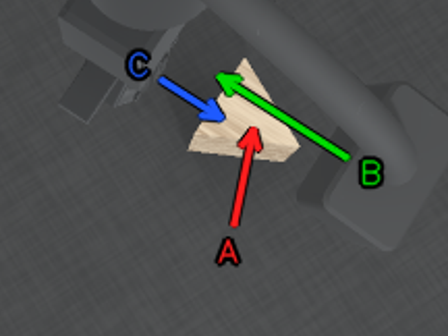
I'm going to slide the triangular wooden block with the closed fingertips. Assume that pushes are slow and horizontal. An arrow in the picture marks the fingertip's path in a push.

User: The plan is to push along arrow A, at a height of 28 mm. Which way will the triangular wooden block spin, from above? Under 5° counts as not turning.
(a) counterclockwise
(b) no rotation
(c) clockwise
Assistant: a
